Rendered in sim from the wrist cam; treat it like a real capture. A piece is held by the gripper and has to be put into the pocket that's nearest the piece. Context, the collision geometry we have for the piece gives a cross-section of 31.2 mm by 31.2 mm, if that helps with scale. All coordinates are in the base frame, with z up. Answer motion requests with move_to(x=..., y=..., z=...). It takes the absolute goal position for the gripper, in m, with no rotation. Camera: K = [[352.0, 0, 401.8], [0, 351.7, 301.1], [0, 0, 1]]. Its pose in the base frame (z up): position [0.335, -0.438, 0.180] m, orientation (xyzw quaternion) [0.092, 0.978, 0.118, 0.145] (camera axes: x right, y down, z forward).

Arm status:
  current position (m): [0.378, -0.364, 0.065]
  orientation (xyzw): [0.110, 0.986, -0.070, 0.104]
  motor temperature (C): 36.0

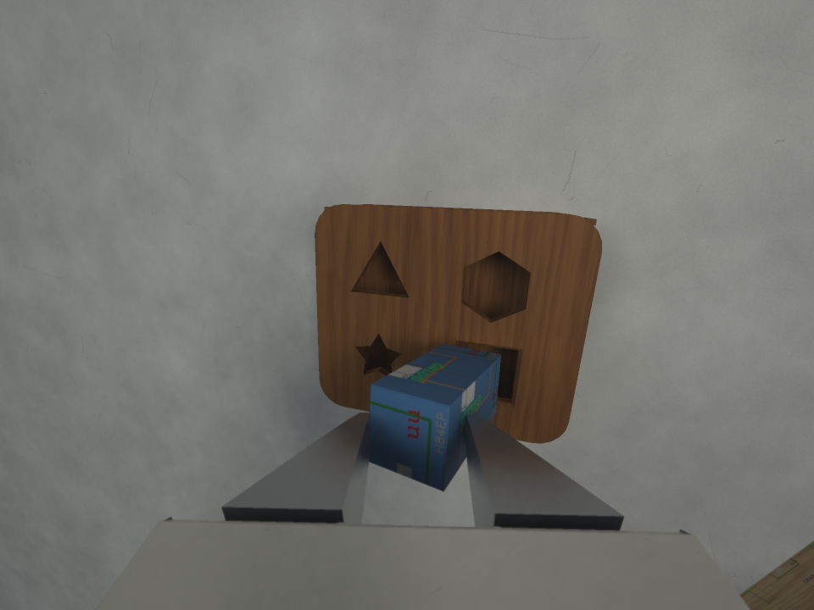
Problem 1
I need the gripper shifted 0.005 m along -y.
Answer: move_to(x=0.378, y=-0.369, z=0.065)
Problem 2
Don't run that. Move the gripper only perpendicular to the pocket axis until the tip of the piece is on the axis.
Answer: move_to(x=0.371, y=-0.358, z=0.065)
